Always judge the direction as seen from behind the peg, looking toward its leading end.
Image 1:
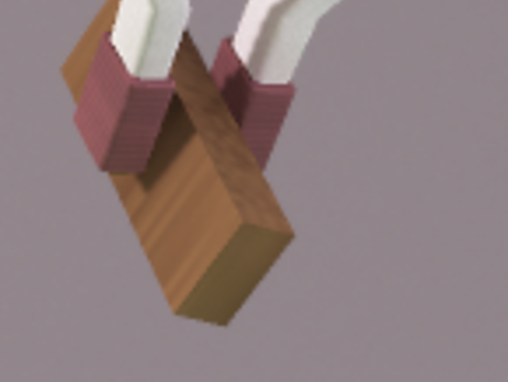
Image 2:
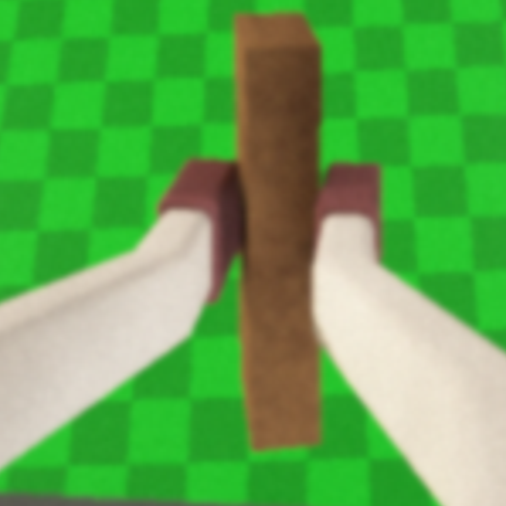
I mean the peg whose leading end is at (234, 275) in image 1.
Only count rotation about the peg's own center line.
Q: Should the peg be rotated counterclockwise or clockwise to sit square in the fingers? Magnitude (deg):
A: 14° clockwise
